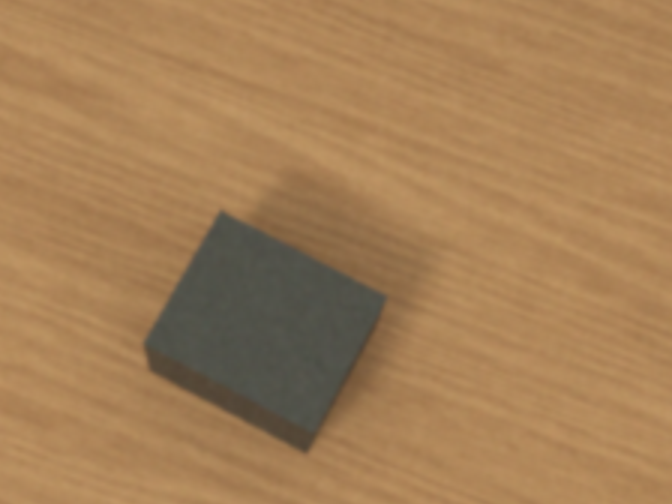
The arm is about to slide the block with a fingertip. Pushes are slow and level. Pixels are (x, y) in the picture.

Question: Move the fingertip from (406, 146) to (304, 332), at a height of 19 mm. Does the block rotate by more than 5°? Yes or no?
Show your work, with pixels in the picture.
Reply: In the picture, it goes mostly down.
The center of mass is at (264, 334).
The push's line passes right of the center of mass.
Pushing down, right of the center of mass, turns it clockwise.
Answer: Yes
